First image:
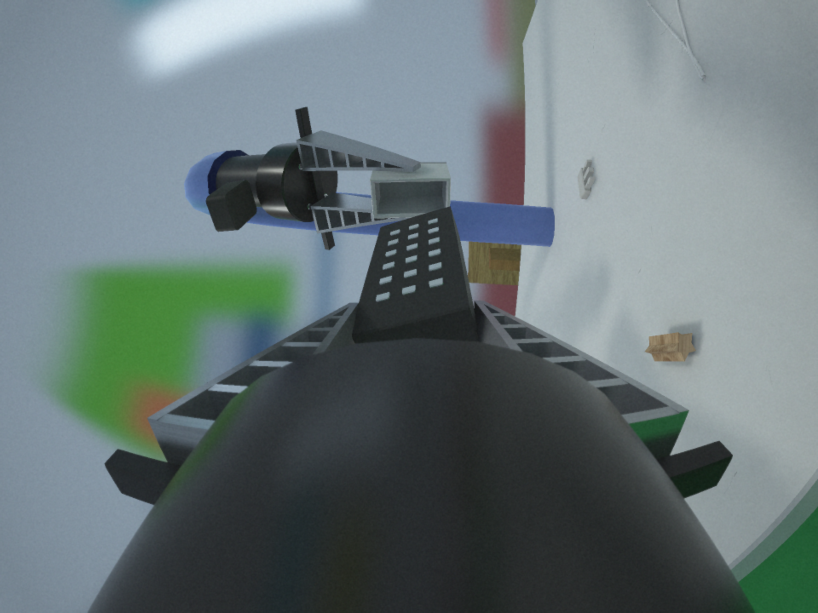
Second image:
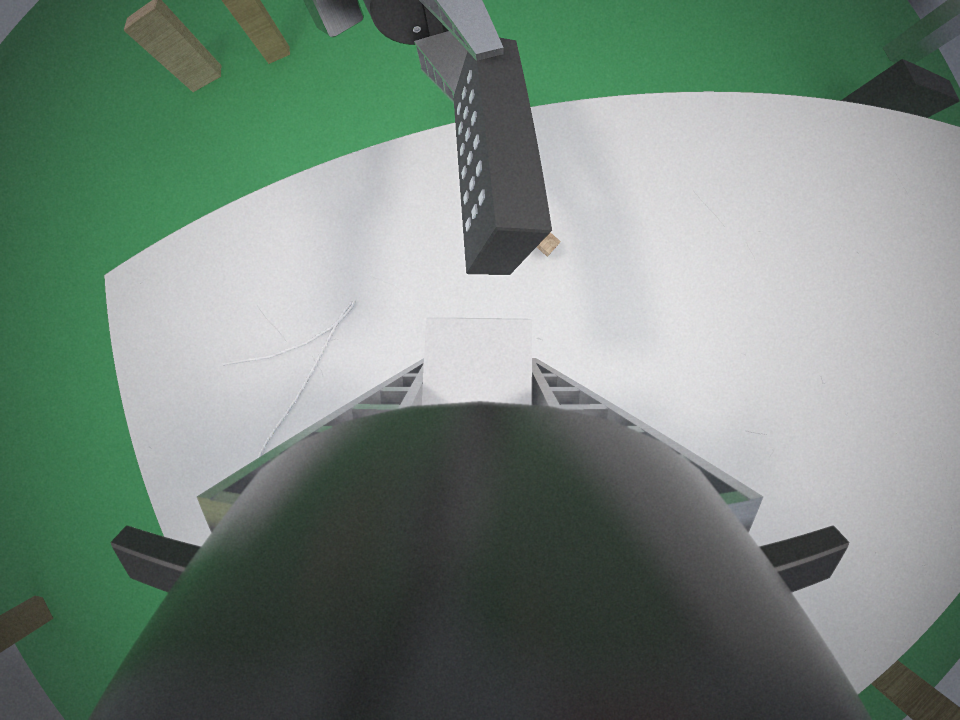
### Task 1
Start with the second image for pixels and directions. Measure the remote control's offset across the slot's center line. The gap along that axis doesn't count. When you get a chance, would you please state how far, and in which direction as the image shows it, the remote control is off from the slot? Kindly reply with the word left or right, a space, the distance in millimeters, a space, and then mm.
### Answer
right 6.6 mm
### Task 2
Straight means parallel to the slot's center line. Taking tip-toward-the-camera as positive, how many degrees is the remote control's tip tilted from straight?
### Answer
-2 degrees
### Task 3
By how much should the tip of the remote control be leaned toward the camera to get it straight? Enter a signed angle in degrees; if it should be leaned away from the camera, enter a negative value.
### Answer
2°
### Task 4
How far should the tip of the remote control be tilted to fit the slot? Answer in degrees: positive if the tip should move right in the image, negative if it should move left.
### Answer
-6°
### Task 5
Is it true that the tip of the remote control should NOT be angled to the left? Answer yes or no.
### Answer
no
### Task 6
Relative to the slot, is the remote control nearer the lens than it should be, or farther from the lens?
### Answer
Farther
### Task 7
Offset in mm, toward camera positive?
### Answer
-4.9 mm
